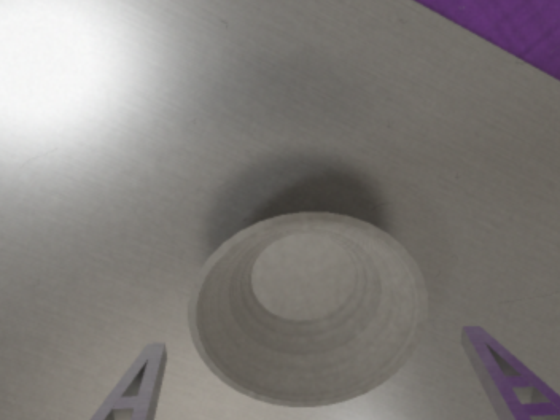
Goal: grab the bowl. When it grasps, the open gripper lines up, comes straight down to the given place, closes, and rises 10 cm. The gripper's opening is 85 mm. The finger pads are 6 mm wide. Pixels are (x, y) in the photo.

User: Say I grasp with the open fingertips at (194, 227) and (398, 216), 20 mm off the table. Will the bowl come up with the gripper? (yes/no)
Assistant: no
